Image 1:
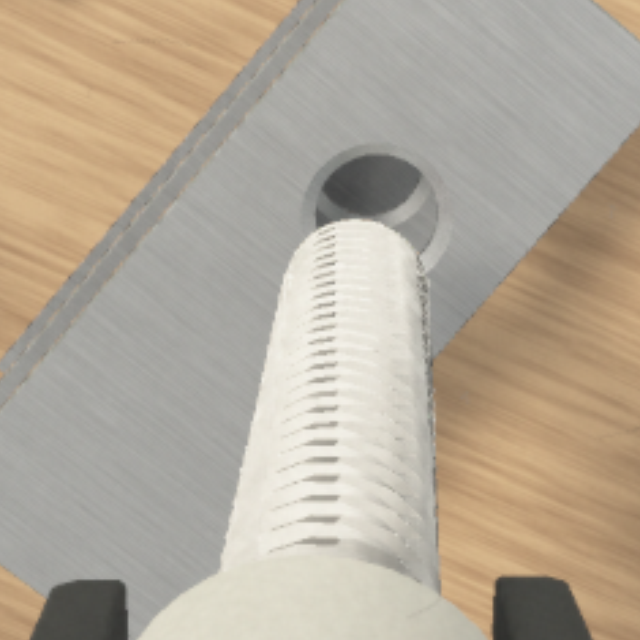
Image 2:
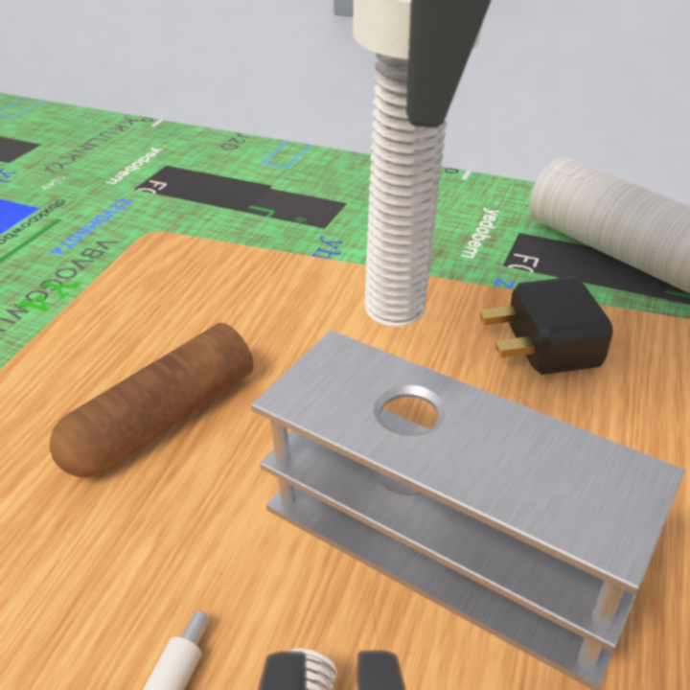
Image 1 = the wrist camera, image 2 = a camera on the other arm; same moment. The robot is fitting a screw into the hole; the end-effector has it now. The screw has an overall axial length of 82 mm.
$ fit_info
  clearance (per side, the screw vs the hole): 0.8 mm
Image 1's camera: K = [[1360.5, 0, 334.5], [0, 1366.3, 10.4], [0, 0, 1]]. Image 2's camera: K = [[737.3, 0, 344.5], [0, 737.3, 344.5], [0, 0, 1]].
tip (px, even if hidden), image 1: (356, 284)
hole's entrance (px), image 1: (377, 217)
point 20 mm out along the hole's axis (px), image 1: (385, 266)
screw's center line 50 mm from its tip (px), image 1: (333, 549)
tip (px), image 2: (394, 308)
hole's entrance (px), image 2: (409, 409)
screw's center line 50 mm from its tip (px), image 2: (408, 129)
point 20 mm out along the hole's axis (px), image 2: (411, 359)
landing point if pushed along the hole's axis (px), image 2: (392, 422)
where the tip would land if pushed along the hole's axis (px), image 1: (346, 177)
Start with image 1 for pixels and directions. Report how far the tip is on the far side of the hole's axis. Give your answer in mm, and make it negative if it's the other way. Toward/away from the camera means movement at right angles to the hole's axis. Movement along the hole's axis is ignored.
-6.3
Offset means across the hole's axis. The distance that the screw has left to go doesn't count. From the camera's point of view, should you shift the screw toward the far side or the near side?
The far side
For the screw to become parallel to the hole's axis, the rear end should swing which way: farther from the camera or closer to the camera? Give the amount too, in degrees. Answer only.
closer, 1°
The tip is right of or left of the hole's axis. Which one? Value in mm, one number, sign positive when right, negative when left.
-3.6
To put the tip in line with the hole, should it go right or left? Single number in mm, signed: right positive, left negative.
3.6
